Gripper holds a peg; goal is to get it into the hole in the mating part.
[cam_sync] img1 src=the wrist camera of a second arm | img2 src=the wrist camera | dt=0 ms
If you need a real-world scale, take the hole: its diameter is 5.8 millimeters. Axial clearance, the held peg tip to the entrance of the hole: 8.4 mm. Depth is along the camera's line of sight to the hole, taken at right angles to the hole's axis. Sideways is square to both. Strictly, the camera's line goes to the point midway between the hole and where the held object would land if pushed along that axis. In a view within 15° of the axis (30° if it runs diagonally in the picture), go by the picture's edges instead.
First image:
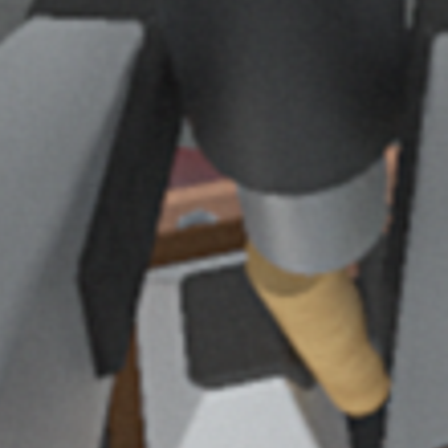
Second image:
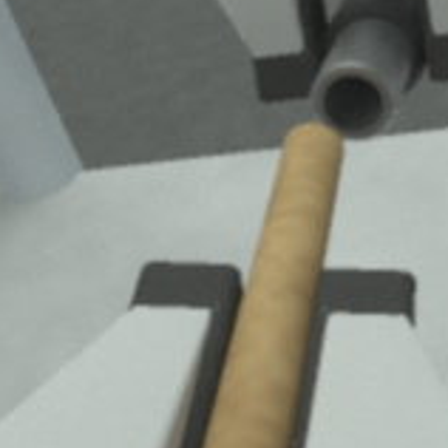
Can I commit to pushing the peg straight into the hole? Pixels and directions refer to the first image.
No. Swing the peg's tail end 4.4° left and 7.8° to the near side, pivoting on its tip. Shift the peg 2 mm right and 1 mm to the near side. Then slide it straight in.
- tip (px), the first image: (289, 252)
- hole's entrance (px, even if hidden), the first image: (317, 207)
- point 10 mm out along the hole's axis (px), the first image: (328, 273)
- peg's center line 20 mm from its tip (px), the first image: (326, 319)
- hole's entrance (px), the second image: (353, 103)
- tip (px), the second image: (313, 149)
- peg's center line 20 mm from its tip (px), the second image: (281, 296)
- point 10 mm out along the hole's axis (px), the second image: (334, 147)
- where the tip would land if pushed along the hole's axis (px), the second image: (330, 112)
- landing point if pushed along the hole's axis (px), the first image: (278, 195)

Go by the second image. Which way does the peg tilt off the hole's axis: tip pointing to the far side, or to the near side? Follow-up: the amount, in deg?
6.2° to the near side

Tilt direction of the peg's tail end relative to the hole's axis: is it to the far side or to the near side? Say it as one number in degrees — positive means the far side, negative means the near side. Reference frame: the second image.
6.2

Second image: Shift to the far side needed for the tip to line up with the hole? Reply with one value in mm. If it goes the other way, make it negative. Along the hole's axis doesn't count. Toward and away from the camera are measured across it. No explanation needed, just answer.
-2

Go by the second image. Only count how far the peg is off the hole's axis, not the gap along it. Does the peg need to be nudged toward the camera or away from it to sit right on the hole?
Toward it
